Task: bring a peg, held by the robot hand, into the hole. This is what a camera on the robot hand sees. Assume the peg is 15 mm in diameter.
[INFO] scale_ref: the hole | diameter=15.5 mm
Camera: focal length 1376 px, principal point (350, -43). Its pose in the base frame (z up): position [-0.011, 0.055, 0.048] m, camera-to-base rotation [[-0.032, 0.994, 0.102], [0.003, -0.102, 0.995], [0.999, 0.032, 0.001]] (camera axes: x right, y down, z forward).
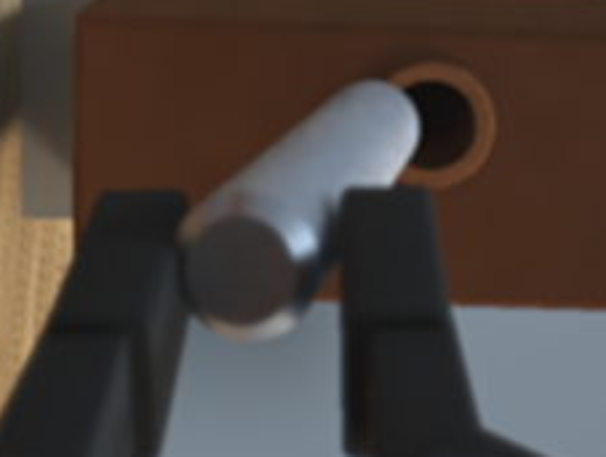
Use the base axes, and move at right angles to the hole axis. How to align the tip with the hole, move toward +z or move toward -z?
+z
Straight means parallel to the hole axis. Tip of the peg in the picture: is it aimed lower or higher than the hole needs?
lower
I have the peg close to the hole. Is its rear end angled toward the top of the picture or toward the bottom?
Top
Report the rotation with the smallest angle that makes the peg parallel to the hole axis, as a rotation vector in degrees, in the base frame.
[-9, 0, 3]
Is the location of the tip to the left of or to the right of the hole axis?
left
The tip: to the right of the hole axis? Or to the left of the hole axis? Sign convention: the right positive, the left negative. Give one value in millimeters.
-9.6
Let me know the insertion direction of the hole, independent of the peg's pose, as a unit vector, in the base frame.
[0.00, 1.00, 0.00]
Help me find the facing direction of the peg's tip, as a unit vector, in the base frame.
[0.06, 0.99, 0.16]
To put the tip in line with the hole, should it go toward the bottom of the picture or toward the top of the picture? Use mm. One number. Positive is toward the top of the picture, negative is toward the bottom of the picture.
-1.7
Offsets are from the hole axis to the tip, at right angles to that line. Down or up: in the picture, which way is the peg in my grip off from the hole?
up
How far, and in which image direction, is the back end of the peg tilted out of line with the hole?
9° to the left
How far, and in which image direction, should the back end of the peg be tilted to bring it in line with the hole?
9° to the right
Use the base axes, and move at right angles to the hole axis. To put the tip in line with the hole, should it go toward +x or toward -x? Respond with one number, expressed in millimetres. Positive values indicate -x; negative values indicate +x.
-1.4
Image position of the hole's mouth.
(430, 125)
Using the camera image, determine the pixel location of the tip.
(373, 125)
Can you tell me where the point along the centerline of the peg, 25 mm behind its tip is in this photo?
(348, 153)
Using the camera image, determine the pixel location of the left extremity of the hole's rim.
(384, 125)
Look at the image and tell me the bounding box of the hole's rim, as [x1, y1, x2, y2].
[384, 79, 477, 170]
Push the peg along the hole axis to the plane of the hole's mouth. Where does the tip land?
(372, 115)
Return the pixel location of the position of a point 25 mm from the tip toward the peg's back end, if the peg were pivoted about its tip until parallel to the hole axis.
(375, 164)
